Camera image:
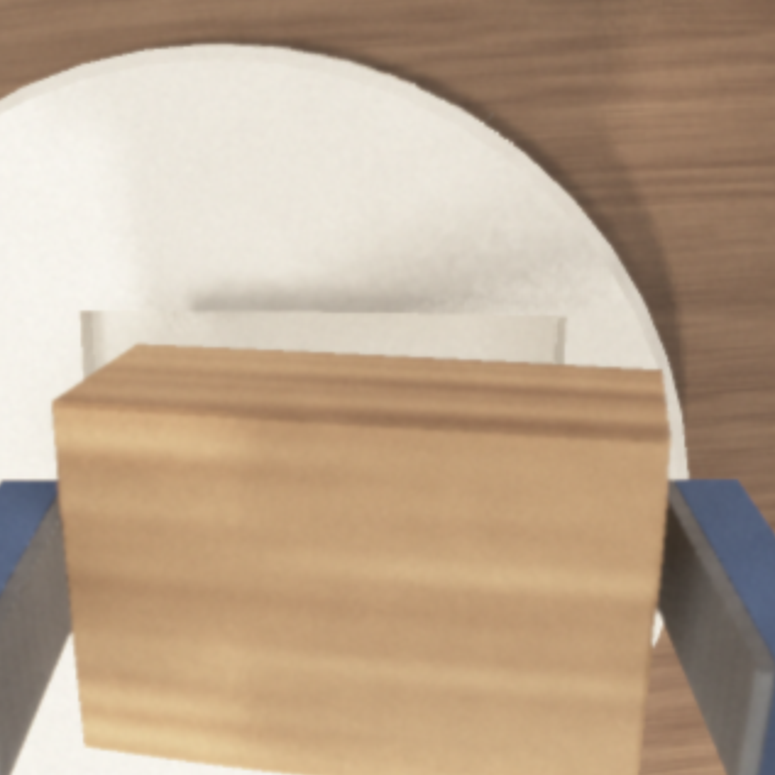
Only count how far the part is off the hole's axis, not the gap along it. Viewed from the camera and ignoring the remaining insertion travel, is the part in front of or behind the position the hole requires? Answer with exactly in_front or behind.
in_front
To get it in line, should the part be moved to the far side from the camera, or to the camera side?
To the far side from the camera, 2.0 mm.
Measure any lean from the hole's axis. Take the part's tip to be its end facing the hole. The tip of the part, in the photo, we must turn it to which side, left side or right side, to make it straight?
left
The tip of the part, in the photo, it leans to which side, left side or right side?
right
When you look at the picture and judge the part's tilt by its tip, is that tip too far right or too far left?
The tip is too far right.
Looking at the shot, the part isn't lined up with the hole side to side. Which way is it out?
Right
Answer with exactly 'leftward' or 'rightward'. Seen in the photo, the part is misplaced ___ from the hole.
rightward
